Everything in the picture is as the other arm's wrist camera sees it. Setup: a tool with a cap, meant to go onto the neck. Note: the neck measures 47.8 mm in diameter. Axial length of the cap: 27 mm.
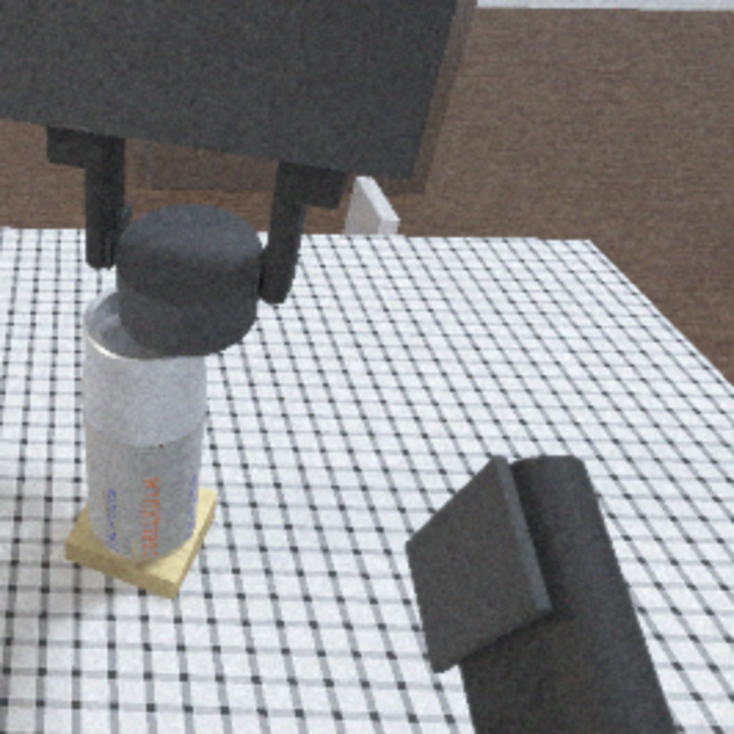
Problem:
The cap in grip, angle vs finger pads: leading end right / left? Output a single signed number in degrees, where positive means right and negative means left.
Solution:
0
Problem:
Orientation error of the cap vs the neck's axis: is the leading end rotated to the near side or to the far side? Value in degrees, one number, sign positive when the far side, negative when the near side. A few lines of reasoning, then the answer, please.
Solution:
Leading end at (186, 305)
20 mm back along its center line: (187, 267)
If it were straight, that would be at (189, 263)
The difference has a component of 3.3 px to the near side
At about 1.76 px/mm, that's 3.3 / 1.76 = 1.9 mm
Its tail end leans asin(1.9 / 20) = 5° that way, so its leading end points to the far side
Answer: 5
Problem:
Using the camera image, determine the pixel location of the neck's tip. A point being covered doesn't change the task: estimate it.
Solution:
(144, 317)
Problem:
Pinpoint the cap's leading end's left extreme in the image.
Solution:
(118, 305)
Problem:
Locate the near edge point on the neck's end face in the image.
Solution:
(142, 359)
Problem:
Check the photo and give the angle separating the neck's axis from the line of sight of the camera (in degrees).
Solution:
48 degrees
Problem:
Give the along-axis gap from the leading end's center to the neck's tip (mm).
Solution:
7.2 mm
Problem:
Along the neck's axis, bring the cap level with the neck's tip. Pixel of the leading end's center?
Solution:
(186, 320)
